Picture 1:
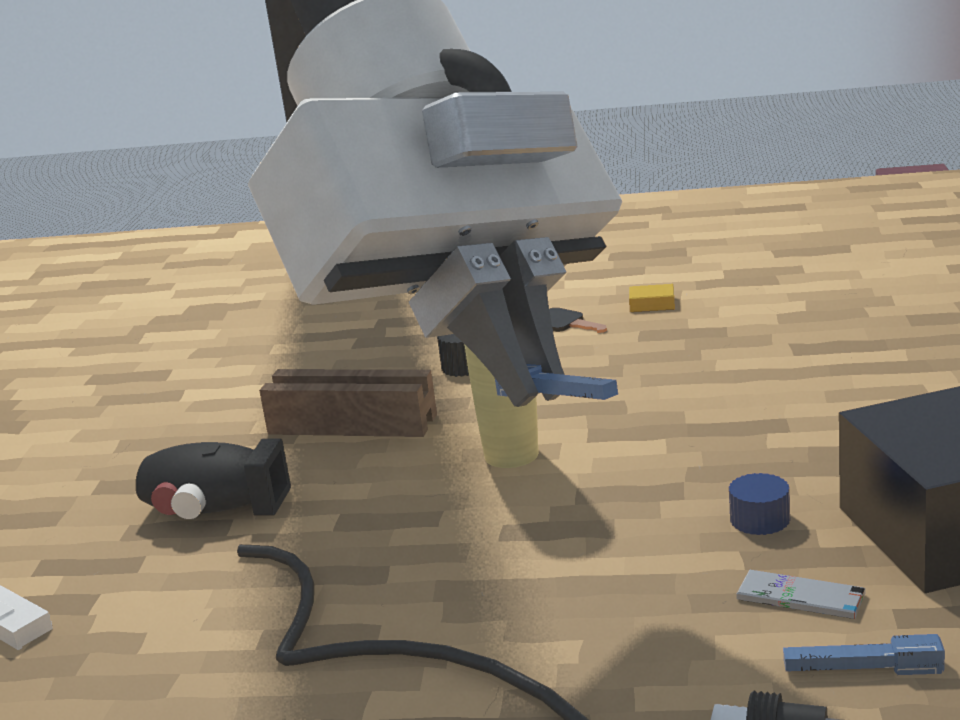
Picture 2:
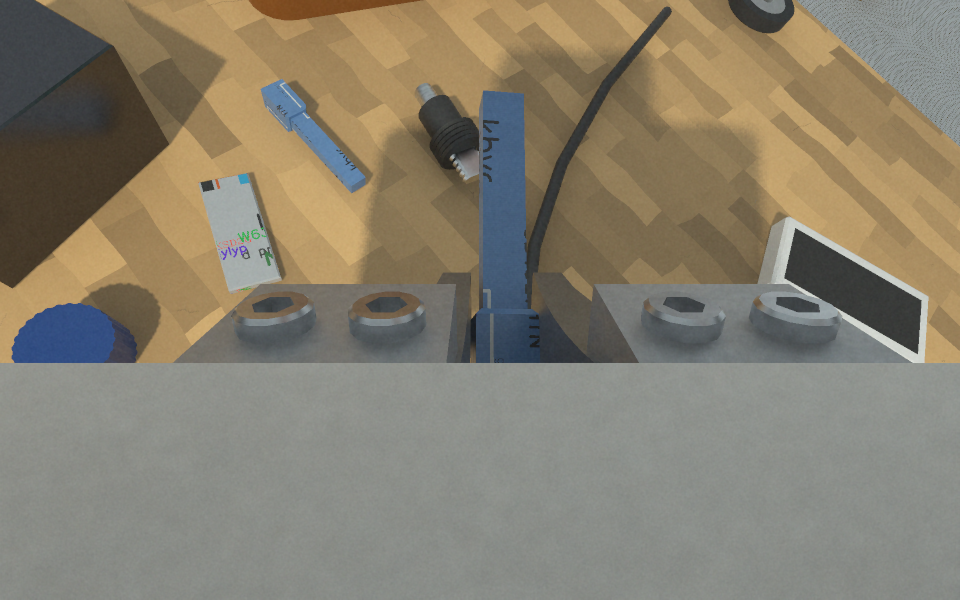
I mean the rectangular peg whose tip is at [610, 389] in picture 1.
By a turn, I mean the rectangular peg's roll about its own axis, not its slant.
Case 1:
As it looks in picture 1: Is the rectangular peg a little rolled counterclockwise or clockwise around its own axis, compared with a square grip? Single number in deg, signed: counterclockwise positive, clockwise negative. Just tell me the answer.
7
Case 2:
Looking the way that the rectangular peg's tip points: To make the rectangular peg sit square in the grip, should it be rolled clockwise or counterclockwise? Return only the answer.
counterclockwise
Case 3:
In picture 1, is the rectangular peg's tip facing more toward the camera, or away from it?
toward
